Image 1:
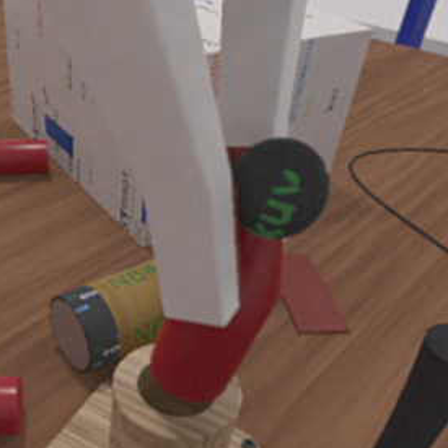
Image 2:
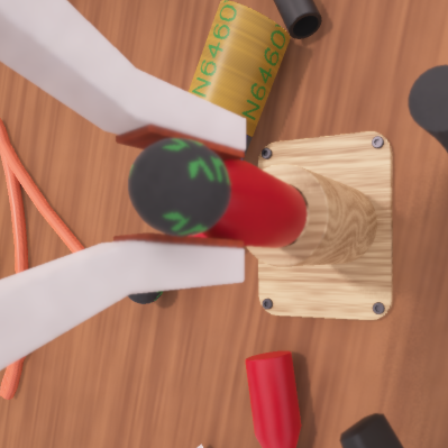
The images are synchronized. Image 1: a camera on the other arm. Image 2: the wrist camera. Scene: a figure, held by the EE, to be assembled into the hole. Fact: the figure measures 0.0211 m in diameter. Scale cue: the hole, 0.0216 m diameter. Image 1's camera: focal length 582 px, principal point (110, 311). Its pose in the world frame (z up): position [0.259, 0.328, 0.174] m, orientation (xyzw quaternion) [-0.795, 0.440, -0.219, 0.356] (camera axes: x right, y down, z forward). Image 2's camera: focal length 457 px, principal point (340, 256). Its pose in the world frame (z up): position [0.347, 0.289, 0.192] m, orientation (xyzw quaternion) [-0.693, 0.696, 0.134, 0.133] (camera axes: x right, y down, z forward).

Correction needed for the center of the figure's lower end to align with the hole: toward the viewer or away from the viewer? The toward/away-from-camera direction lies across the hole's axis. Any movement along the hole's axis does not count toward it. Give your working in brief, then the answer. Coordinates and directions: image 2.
Image 2: leading end at (275, 214), hole at (280, 215)
Image 1: leading end at (189, 369), hole at (176, 385)
Let g be the gap along the axis, d the offset away from image 2's camera, and s the offset downward in image 2
s ≈ 0.2 mm
In image 2 it looks 1.7 mm out along the axis: 0.49 g + 0.87 d = 1.7
In image 1 it looks 2.4 mm across the axis (right is positive): -0.87 d - 0.5 s = 2.4
Solving: g = 8.6 mm, d = -2.9 mm
So: away
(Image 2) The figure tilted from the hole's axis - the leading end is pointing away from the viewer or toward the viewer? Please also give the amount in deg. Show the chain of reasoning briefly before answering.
If it were straight, the figure would be seen about 30° from end-on
It's seen about 20° from end-on
Its tail end leans 30 - 20 = 10° toward the viewer, so its leading end points away from the viewer
So: 10° away
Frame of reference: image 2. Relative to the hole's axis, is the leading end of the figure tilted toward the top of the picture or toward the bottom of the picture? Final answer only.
down
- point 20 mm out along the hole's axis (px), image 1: (185, 331)
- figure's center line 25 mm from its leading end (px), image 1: (221, 302)
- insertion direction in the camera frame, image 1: [-0.04, 0.76, 0.65]
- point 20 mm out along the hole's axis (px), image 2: (247, 209)
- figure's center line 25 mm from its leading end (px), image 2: (244, 205)
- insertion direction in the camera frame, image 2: [0.37, 0.00, 0.93]
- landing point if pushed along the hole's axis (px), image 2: (287, 216)
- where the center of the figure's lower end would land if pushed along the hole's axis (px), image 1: (185, 391)
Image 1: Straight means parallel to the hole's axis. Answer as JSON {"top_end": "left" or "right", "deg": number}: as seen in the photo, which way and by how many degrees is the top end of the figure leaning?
{"top_end": "right", "deg": 11}
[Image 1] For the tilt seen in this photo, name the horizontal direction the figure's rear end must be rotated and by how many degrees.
Left, 11°
